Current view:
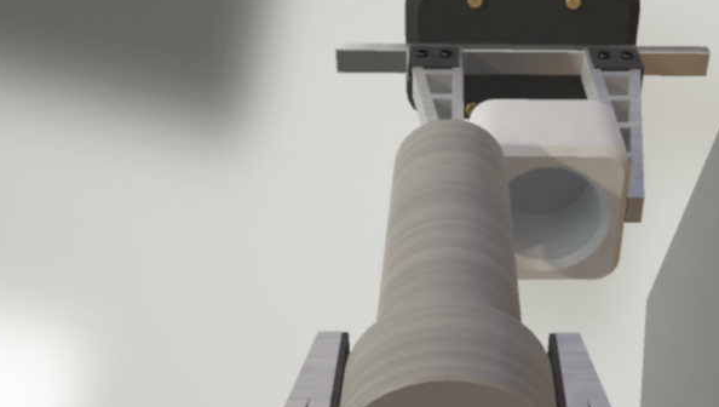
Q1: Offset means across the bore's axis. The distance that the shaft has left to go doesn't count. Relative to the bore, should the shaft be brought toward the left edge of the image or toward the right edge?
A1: It should be brought toward the right edge.

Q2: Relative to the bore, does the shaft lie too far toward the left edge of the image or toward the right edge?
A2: It lies too far toward the left edge.

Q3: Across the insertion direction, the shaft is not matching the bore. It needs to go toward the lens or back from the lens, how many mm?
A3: Back from the lens, 21.0 mm.
